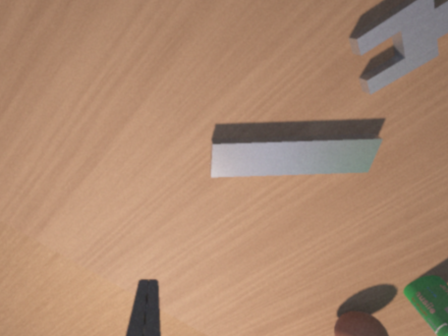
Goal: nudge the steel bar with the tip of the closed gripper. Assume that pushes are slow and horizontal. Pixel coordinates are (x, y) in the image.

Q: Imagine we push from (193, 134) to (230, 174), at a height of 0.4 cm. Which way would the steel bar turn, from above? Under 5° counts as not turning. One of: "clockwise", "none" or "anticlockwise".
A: anticlockwise
